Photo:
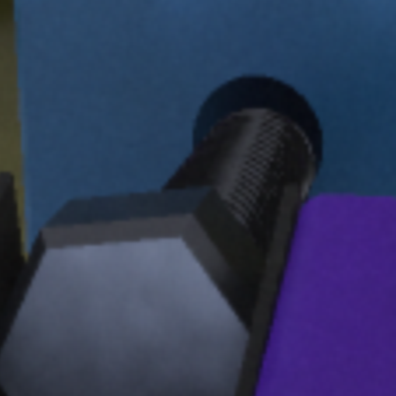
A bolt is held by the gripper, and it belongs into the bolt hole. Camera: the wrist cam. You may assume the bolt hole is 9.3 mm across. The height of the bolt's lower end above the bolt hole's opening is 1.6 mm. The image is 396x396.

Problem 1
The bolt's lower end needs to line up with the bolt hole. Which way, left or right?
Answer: left

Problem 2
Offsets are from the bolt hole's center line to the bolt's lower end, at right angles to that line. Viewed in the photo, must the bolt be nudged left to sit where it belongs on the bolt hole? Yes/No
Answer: Yes

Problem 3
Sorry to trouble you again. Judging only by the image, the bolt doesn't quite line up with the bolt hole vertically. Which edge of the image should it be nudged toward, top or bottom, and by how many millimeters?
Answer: Top, 1 mm

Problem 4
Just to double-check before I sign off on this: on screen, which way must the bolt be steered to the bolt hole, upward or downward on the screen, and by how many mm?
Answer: Upward, 1 mm

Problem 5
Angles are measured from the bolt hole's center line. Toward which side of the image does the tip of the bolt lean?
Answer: Left

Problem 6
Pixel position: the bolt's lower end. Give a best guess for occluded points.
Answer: [258, 165]

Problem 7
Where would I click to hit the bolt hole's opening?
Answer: [257, 143]

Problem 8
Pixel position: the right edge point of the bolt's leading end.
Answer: [315, 165]

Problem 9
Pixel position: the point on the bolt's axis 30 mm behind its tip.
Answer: [150, 322]

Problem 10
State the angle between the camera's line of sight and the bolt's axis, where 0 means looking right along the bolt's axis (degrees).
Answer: 18°

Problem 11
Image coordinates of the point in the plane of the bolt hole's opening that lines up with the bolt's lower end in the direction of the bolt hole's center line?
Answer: [266, 159]
